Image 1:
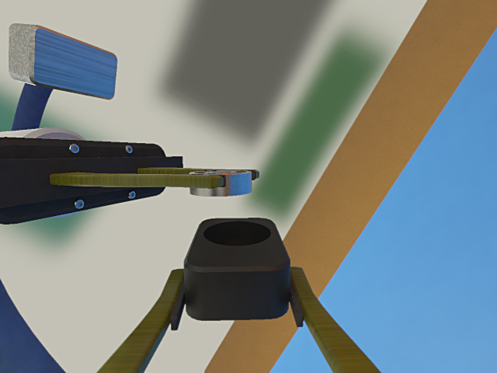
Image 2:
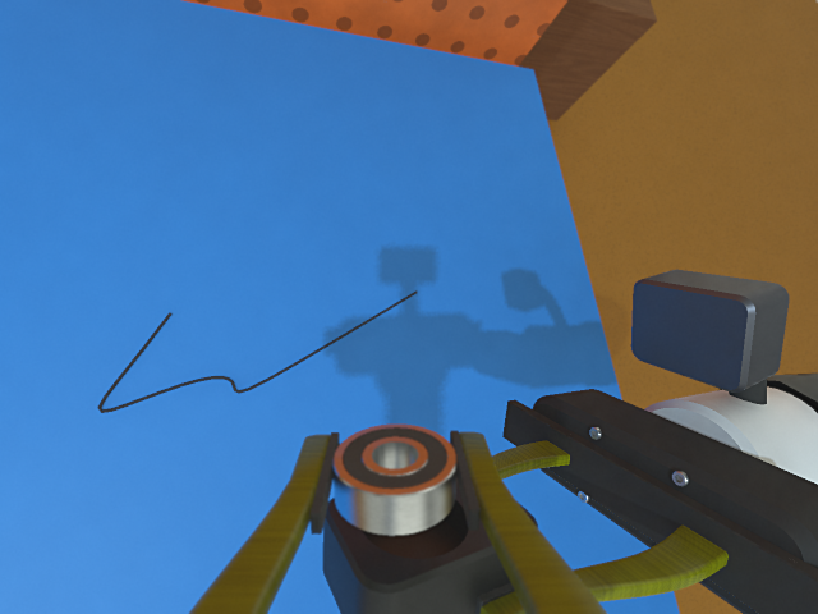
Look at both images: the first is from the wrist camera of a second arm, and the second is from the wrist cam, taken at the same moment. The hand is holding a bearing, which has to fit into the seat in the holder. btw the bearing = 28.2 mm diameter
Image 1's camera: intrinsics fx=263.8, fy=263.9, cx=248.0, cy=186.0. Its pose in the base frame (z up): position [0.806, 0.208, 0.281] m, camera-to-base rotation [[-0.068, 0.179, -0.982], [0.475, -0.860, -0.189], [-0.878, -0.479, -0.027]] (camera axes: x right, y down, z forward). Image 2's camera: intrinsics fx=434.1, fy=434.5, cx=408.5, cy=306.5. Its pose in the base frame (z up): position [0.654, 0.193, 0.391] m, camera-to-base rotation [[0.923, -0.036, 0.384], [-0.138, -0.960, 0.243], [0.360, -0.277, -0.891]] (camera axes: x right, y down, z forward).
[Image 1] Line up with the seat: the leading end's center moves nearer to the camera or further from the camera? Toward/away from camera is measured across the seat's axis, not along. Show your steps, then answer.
Image 1: leading end at (221, 191), seat at (237, 232)
Image 2: leading end at (395, 489), seat at (414, 516)
Let g be the gap along the axis, d the offset away from image 1's camera, and s the offset to the right in image 1
s ≈ -7.0 mm
In image 1 it looks 18.2 mm out along the axis: 0.93 g + 0.36 d + 0.01 s = 18.2
In image 2 it looks -4.8 mm across the axis (right is positive): -0.83 d - 0.56 s = -4.8
Solving: g = 15.6 mm, d = 10.5 mm
Answer: Nearer
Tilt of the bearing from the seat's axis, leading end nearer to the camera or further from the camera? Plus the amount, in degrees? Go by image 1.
4° nearer
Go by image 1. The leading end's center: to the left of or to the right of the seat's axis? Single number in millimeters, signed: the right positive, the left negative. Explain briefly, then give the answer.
Leading end at (221, 191), seat at (237, 232)
Gap along the axis ≈ 15.6 mm
Pushed straight in, it lands at (221, 224)
Its miss has a component of 15.4 px to the left
Scale that way ≈ 2.22 px/mm
Offset = 15.4 / 2.22 = 6.9 mm
Answer: -6.9
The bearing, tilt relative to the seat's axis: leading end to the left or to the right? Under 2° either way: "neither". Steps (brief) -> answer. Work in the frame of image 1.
Leading end at (221, 191)
10 mm back along its center line: (220, 170)
If it were straight, that would be at (220, 170)
The difference has a component of 0.3 px to the left
At about 2.22 px/mm, that's 0.3 / 2.22 = 0.1 mm
Its back end leans asin(0.1 / 10) = 1° that way, so its leading end points to the right
Answer: neither
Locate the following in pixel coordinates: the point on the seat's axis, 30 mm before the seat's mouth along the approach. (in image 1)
(237, 163)
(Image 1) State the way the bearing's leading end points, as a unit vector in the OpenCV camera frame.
[0.01, 0.99, 0.12]
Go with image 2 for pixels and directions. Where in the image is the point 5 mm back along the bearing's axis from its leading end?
(395, 470)
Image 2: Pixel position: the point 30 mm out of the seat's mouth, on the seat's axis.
(421, 412)
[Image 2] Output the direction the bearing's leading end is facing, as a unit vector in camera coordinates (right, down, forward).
[0.00, 0.97, 0.25]
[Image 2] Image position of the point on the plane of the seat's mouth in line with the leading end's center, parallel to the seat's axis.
(391, 547)
